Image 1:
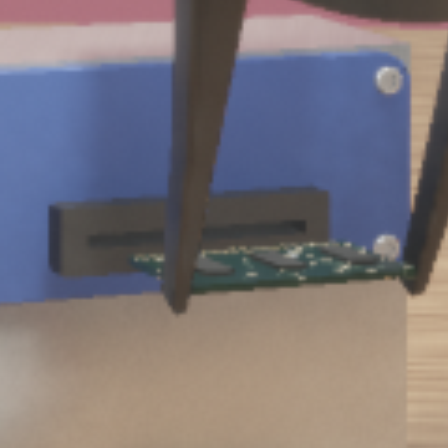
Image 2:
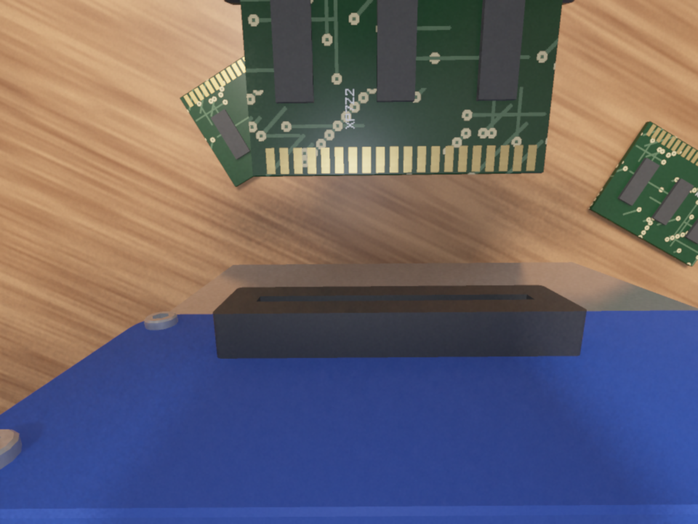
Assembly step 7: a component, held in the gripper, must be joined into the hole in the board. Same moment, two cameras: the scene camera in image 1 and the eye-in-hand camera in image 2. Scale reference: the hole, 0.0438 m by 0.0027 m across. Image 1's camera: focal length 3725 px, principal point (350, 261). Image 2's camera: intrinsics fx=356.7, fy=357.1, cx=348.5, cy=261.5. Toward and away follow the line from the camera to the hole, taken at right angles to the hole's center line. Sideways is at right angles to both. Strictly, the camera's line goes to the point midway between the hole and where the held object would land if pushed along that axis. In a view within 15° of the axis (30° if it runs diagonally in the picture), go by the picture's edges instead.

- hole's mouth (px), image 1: (198, 234)
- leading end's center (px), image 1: (237, 252)
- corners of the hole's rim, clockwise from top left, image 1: (88, 234), (305, 219), (305, 233), (88, 249)
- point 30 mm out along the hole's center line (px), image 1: (260, 261)
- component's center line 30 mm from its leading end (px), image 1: (303, 280)
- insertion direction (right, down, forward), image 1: [-0.41, -0.17, 0.90]
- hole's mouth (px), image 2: (394, 297)
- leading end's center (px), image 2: (397, 175)
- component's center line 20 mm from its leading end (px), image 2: (400, 24)
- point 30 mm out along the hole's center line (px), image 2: (398, 96)
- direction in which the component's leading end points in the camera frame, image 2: [0.01, 0.97, 0.23]
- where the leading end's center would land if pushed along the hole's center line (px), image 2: (394, 297)
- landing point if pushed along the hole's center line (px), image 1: (198, 235)
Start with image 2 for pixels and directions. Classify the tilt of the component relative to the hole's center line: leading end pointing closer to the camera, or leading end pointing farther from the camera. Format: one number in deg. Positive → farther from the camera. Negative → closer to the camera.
0
